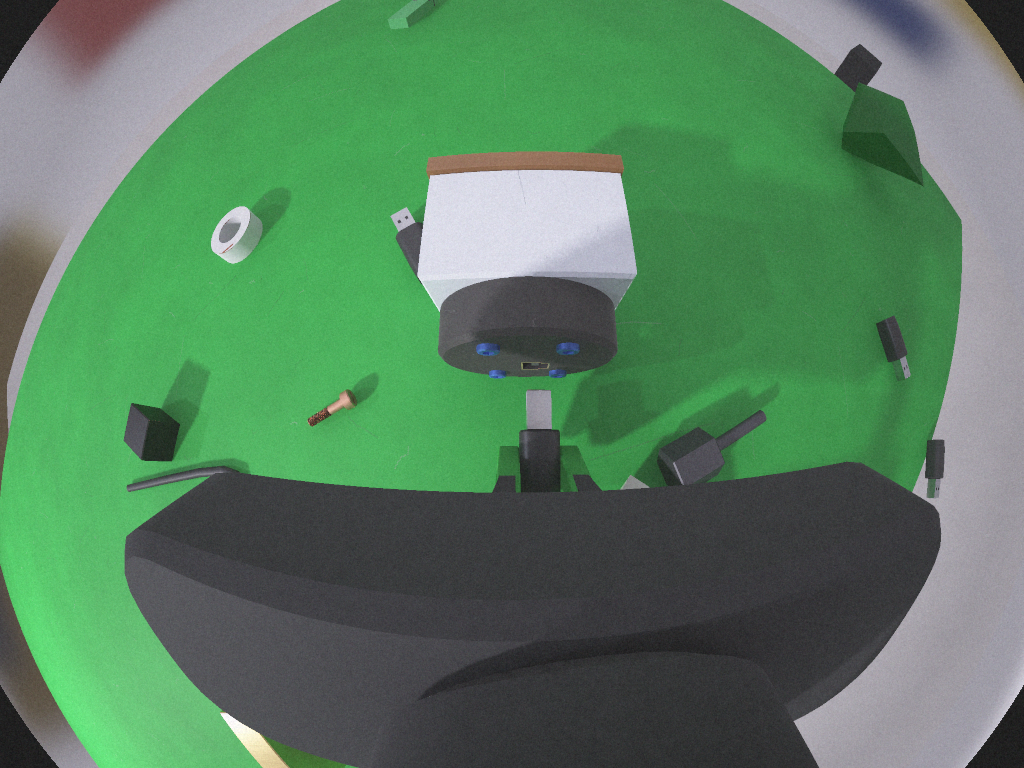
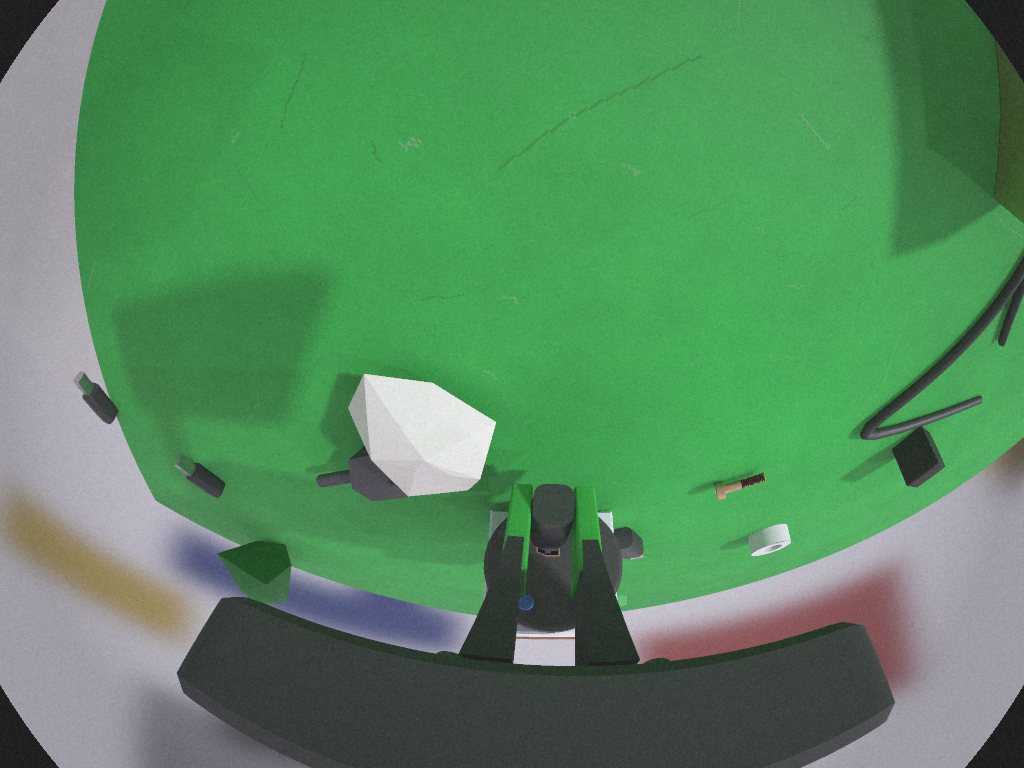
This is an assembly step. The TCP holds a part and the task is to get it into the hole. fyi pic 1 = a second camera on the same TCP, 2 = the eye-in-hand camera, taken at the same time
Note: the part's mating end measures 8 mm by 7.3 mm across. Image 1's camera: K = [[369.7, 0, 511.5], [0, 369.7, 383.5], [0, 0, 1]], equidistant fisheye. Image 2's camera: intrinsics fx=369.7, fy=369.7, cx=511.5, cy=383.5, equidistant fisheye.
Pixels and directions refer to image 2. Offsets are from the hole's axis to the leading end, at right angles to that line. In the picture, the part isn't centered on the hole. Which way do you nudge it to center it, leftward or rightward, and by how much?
Rightward, 0.7 mm

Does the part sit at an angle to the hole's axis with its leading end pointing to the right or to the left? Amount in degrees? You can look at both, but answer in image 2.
0 degrees

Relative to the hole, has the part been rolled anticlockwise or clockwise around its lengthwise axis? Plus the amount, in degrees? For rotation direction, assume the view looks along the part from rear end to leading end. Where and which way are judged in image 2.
Clockwise, 2 degrees

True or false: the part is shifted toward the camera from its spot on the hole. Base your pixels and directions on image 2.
True
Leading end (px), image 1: (538, 391)
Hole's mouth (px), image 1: (535, 365)
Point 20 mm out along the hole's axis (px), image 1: (535, 429)
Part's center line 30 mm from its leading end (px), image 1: (539, 489)
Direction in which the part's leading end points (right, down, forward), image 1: [-0.01, -0.98, 0.17]
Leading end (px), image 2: (547, 540)
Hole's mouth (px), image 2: (548, 544)
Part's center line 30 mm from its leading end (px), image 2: (552, 510)
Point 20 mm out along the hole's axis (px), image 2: (551, 528)
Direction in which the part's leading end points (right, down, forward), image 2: [0.03, 0.66, 0.75]
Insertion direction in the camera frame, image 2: [0.03, 0.66, 0.75]
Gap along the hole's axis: 8.3 mm
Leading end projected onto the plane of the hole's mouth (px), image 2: (546, 546)
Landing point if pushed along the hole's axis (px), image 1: (538, 365)

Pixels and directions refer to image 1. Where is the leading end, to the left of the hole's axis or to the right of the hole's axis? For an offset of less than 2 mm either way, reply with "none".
none
